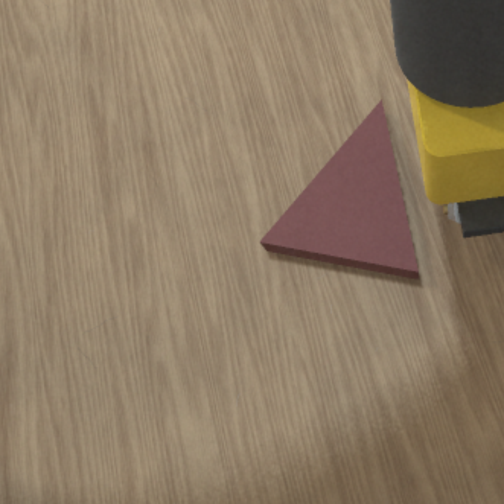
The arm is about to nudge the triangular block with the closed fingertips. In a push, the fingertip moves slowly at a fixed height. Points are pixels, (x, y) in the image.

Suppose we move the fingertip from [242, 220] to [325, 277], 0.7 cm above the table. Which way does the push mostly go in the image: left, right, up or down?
right

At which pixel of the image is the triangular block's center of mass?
[355, 205]

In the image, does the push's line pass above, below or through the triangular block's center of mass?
Below it

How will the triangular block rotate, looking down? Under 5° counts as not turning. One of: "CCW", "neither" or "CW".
CCW
